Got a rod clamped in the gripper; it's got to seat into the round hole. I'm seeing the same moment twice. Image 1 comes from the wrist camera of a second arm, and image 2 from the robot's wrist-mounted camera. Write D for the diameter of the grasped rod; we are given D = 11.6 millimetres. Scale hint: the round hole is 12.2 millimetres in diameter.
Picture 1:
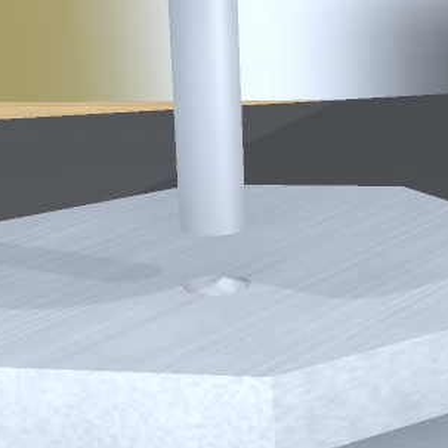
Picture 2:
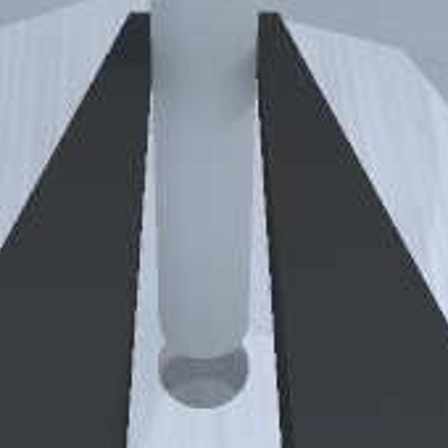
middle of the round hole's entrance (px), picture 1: (217, 285)
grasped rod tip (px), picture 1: (212, 228)
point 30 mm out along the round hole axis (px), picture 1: (203, 118)
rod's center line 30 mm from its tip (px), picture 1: (205, 55)
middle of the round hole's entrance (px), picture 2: (203, 365)
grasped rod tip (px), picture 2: (204, 318)
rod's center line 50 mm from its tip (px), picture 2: (204, 25)
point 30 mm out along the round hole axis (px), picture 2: (203, 223)
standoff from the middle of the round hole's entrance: 10.6 mm
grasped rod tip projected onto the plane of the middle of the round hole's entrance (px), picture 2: (204, 365)
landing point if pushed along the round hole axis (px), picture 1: (217, 285)
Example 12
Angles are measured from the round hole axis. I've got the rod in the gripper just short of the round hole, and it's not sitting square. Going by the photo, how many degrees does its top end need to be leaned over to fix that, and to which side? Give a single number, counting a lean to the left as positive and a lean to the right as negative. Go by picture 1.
2.0°
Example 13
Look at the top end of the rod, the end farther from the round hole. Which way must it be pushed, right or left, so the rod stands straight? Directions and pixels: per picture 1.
Left
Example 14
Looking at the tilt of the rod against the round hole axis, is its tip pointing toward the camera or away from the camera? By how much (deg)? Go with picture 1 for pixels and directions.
toward, 2.1°
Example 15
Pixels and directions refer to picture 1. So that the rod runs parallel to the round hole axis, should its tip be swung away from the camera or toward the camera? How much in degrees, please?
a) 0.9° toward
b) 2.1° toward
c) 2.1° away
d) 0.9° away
c
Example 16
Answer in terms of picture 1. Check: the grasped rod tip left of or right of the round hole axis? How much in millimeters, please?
right, 0.1 mm
